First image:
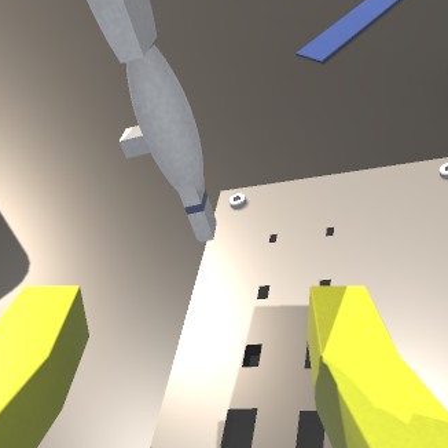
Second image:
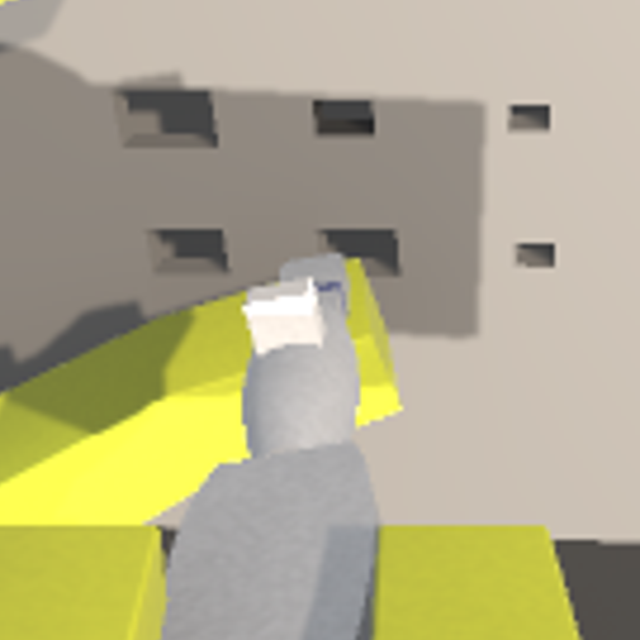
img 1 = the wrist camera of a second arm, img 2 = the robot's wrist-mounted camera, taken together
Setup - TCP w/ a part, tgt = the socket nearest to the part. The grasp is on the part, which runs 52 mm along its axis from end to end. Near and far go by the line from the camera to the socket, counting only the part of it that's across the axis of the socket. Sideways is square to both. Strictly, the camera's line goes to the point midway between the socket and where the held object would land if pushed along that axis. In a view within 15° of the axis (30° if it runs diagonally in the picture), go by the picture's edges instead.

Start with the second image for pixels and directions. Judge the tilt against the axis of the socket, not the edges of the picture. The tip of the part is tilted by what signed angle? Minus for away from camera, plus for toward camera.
-5°
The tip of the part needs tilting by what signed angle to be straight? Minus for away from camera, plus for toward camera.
+5°
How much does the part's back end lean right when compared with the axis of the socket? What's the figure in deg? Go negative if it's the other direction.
7
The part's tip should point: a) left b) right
b
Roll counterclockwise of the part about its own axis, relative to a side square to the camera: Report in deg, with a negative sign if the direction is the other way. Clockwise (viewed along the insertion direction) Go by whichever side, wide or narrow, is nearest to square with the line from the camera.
20
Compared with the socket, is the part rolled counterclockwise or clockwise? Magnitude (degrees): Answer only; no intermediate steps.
Counterclockwise, 7 deg
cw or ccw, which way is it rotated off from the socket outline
ccw
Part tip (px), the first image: [208, 234]
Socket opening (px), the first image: [252, 355]
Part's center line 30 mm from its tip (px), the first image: [133, 32]
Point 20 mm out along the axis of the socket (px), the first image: [217, 280]
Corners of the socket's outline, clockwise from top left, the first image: [245, 345], [262, 343], [258, 366], [241, 367]
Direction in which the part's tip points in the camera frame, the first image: [0.27, 0.74, 0.62]
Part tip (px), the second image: [316, 269]
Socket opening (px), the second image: [343, 118]
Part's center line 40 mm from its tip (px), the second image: [277, 587]
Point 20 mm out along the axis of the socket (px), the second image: [293, 223]
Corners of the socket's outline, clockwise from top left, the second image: [312, 99], [372, 99], [375, 136], [316, 136]
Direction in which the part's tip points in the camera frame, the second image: [0.00, -0.61, 0.79]
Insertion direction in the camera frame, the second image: [0.15, -0.63, 0.76]
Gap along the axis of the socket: 26.8 mm
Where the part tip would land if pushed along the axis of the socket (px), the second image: [381, 121]
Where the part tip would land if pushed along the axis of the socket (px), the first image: [256, 341]
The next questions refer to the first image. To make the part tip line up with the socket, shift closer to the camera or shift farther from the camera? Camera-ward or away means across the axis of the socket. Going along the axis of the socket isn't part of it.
Closer
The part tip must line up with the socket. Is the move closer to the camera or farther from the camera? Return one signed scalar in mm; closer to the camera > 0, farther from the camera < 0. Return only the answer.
2.8
